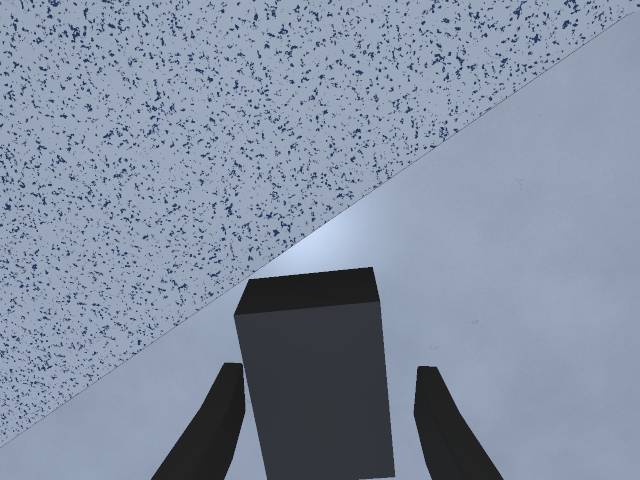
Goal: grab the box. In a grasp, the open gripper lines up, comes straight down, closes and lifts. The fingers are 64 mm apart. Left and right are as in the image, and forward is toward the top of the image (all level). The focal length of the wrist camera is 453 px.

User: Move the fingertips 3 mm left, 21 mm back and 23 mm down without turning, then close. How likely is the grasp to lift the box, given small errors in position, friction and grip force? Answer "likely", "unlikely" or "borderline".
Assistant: likely
